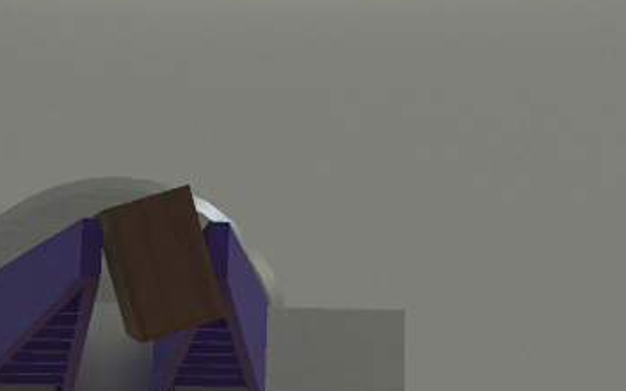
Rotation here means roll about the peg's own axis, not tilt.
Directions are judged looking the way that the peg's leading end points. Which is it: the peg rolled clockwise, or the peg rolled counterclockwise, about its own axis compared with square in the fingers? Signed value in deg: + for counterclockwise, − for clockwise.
-19
